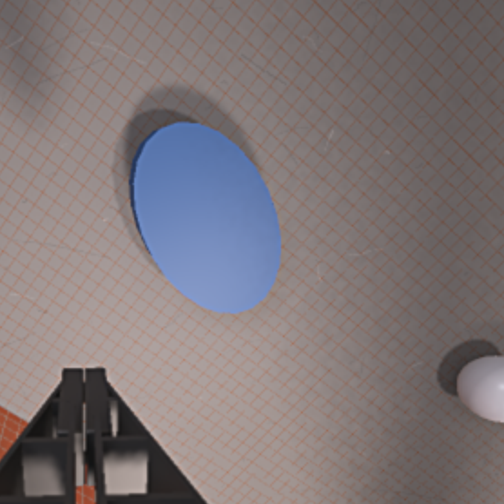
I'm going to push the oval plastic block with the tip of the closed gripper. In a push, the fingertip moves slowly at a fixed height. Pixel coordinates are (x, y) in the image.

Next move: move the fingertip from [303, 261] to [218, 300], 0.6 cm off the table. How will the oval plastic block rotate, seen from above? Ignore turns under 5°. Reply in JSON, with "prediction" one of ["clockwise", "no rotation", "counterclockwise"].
{"prediction": "clockwise"}
